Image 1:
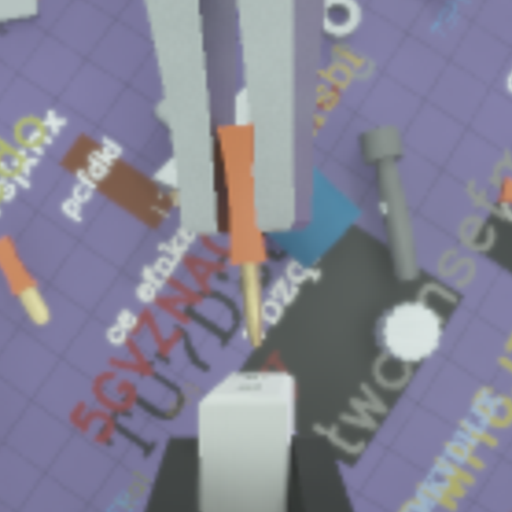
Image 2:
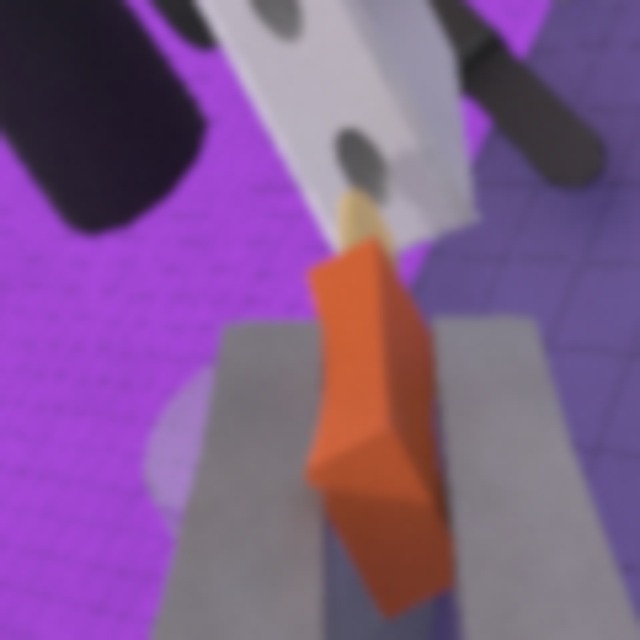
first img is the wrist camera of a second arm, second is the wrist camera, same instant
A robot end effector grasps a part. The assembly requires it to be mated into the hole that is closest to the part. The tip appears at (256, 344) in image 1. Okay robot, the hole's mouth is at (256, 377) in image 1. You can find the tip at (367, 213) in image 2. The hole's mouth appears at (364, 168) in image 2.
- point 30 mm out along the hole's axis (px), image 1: (255, 186)
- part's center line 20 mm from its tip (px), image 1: (244, 217)
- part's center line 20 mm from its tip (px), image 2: (377, 373)
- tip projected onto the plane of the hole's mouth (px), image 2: (365, 169)
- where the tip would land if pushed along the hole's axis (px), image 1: (256, 377)

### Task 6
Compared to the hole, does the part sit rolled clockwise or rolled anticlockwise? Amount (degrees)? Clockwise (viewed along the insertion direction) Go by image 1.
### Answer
anticlockwise, 3 deg

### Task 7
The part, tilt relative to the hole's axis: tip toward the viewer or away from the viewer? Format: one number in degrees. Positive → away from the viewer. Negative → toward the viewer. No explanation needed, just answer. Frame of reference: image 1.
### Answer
9

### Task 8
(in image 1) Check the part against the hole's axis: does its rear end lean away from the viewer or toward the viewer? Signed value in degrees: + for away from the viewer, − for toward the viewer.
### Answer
-9

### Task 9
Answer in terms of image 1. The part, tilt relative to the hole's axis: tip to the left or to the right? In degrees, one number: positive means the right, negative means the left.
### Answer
5

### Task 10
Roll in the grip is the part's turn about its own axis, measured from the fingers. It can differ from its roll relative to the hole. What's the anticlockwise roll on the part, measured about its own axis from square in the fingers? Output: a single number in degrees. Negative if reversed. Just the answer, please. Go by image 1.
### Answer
26
